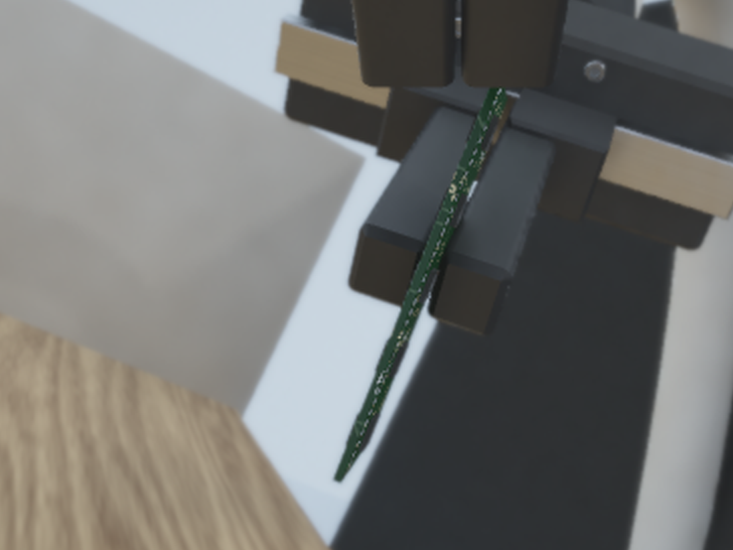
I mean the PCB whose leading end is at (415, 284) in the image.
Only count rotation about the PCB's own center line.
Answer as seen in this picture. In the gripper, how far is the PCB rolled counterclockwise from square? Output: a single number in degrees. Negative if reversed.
-4
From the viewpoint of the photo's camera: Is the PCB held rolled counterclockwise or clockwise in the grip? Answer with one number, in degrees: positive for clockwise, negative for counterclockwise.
4
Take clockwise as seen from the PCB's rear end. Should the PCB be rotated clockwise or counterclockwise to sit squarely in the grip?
Clockwise
